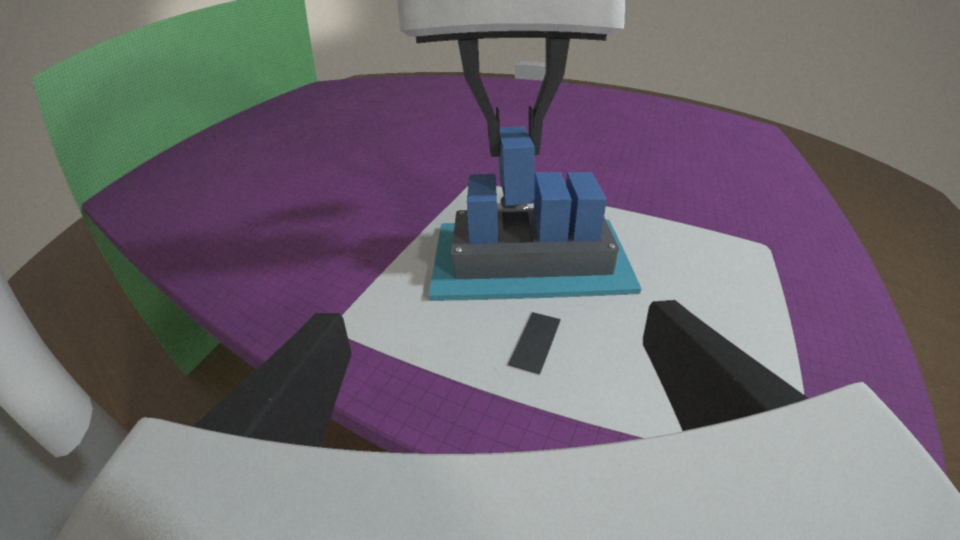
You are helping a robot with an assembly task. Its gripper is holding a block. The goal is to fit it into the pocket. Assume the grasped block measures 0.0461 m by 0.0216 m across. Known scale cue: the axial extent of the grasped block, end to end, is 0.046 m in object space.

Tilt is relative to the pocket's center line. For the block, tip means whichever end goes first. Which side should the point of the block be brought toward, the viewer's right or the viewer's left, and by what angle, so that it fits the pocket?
The viewer's left, 2°

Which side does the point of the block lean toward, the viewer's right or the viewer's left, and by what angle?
The viewer's right, 2°

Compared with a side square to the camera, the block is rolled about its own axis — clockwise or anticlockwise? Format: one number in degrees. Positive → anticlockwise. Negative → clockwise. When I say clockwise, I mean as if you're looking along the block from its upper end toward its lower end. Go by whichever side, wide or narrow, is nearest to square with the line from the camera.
7

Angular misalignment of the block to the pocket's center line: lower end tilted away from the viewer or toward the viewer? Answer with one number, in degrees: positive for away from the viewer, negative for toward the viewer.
0

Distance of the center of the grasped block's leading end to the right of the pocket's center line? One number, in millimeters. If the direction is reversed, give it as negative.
-0.8

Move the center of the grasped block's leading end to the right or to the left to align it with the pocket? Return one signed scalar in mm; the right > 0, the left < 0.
0.8

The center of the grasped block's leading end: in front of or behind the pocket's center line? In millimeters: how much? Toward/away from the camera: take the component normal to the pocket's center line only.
7.2 mm behind

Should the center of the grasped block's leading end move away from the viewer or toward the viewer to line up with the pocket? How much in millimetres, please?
7.2 mm toward
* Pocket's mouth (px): (516,226)
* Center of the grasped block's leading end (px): (516,190)
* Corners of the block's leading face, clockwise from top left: (500,179), (524,177), (533,203), (506,205)
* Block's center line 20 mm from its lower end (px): (515,167)
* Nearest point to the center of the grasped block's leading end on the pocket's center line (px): (517,195)
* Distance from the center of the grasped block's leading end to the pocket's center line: 7.3 mm
